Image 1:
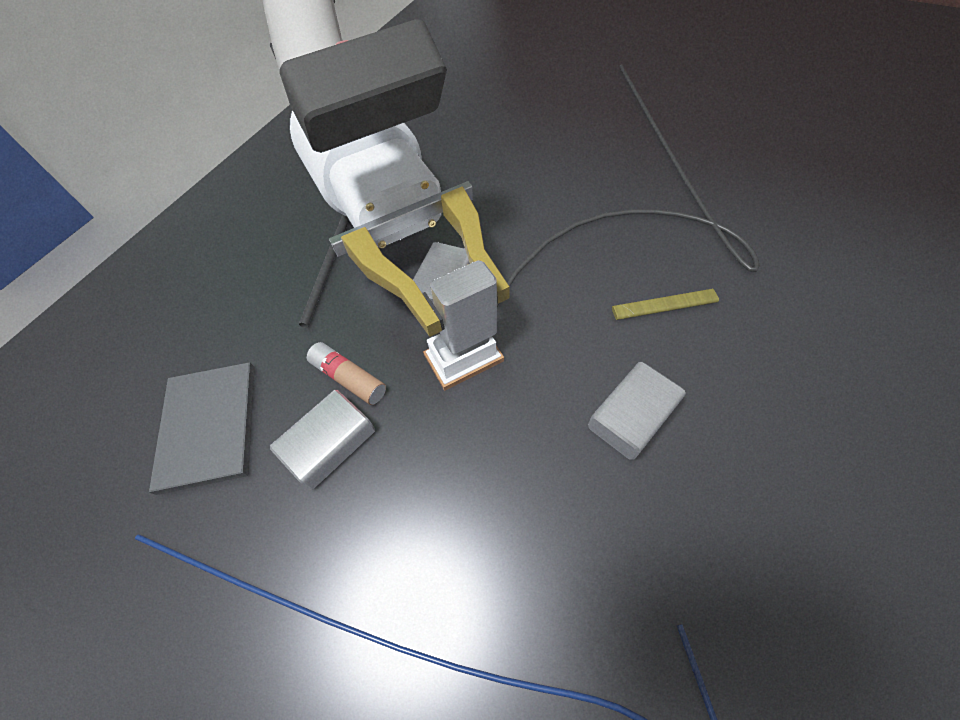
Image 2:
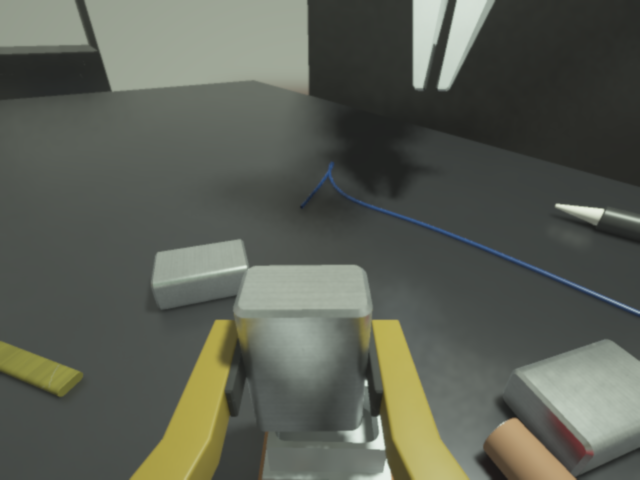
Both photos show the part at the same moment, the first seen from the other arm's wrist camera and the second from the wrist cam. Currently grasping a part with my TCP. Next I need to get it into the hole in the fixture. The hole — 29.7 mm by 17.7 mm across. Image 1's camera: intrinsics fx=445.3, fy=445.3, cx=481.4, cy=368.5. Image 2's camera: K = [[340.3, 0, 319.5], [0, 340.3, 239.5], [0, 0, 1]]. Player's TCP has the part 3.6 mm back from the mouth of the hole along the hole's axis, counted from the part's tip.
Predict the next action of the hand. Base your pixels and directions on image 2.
Move the part 5 mm right. Then slide it straight in.
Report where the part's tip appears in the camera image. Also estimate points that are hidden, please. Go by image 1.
(468, 333)
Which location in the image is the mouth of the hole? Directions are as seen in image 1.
(461, 341)
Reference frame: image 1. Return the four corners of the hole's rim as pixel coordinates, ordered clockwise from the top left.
(430, 340), (476, 319), (491, 341), (444, 364)
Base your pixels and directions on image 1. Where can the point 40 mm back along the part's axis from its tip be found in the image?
(463, 287)
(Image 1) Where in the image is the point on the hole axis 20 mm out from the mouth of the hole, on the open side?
(457, 320)
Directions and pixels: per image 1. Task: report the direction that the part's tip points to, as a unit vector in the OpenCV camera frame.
[0.03, 0.50, 0.87]
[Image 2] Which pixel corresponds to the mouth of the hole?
(327, 411)
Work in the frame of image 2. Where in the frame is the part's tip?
(309, 403)
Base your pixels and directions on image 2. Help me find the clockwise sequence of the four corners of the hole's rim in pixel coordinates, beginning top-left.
(280, 383), (373, 385), (380, 442), (273, 440)
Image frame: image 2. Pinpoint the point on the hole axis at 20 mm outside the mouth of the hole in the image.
(327, 367)
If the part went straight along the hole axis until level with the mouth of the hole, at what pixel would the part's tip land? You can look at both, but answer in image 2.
(309, 410)
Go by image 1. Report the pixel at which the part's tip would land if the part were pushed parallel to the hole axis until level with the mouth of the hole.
(469, 337)
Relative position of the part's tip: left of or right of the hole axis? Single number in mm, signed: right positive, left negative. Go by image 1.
5
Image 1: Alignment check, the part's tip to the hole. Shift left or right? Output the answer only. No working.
Left
